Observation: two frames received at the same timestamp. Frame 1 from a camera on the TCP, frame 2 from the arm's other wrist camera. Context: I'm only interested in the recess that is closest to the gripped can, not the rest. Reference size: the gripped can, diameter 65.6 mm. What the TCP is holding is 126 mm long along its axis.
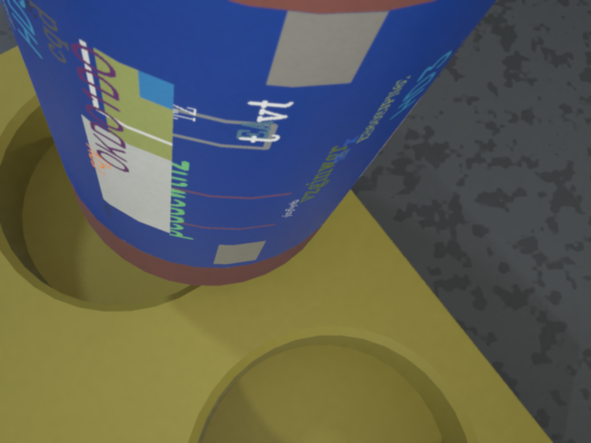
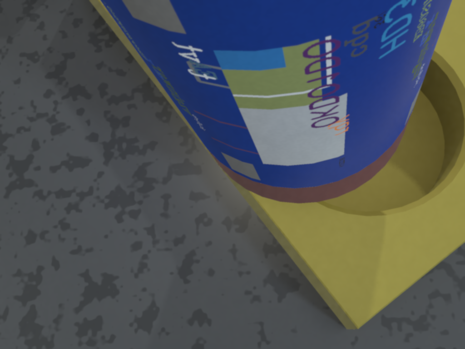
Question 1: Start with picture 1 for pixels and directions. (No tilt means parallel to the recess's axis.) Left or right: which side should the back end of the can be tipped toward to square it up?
Left
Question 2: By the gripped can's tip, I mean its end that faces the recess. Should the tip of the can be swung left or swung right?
It should be swung right.
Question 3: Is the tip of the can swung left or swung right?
It's swung left.
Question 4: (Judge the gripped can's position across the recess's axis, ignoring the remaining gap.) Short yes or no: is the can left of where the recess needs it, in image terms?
No
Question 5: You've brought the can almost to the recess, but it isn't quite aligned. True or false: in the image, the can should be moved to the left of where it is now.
True
